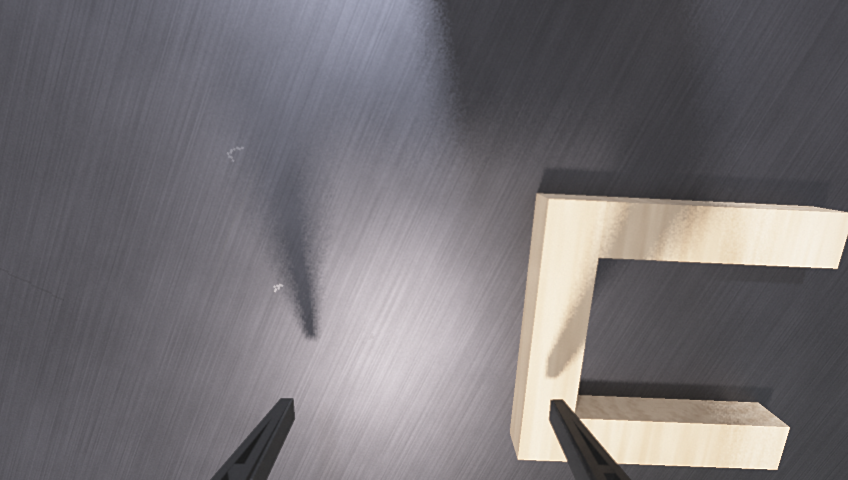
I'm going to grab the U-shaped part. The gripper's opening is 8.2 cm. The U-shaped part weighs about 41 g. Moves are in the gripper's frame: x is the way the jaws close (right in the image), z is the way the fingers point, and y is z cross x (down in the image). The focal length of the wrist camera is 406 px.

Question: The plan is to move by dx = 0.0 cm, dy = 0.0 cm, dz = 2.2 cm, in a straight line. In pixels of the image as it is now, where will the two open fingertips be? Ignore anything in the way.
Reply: [312, 370] and [531, 371]

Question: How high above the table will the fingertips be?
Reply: 0.6 cm

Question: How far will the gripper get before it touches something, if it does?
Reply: About 1.3 cm

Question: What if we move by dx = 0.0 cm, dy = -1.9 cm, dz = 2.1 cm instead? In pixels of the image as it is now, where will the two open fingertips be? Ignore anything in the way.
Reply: [308, 324] and [535, 326]

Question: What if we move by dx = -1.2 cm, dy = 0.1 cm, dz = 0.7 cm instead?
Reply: [266, 397] and [508, 398]
